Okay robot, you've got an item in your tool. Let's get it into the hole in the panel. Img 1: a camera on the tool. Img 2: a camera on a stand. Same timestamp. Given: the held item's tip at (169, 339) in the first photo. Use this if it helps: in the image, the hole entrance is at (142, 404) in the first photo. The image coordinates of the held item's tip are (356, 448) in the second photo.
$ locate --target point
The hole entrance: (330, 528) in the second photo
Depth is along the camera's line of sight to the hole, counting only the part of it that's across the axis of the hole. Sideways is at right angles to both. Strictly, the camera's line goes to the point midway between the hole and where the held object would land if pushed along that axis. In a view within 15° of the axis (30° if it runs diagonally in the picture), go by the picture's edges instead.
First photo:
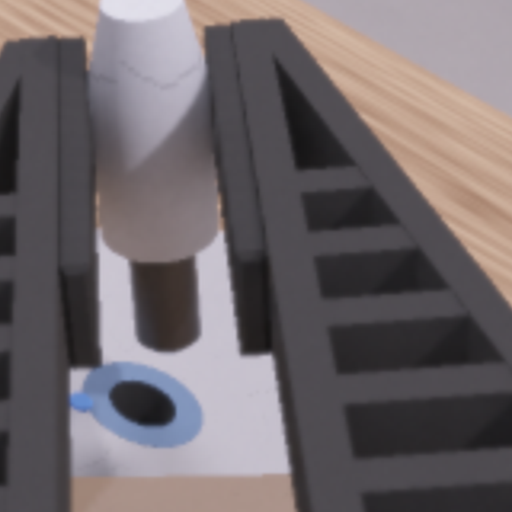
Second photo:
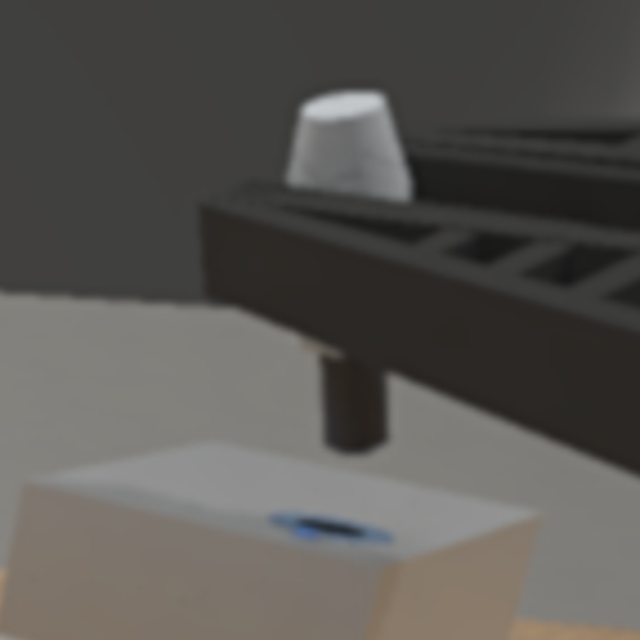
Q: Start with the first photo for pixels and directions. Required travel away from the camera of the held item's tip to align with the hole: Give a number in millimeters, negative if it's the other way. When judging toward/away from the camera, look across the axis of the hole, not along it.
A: 0.7
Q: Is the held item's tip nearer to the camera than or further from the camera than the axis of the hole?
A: nearer
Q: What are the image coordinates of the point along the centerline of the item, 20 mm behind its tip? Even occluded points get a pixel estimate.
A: (151, 132)
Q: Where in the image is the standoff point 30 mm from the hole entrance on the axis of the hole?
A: (255, 111)
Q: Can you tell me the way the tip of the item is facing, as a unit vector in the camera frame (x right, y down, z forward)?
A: [0.09, 0.85, 0.51]
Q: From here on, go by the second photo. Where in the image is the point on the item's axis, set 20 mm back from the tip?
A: (348, 235)
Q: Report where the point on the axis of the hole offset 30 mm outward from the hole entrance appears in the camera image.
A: (410, 193)
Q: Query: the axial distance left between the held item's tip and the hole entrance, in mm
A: 7.6
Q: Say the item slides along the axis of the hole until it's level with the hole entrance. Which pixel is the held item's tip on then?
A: (336, 530)
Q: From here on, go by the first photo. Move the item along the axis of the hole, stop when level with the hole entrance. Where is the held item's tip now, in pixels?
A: (142, 409)
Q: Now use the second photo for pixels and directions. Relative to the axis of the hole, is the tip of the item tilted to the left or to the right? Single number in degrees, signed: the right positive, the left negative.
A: 13
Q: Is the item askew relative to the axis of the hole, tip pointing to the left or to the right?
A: right
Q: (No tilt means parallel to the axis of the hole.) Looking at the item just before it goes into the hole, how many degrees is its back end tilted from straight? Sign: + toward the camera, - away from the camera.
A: +16°
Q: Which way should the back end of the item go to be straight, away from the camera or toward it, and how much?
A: Away from the camera, 16 degrees.
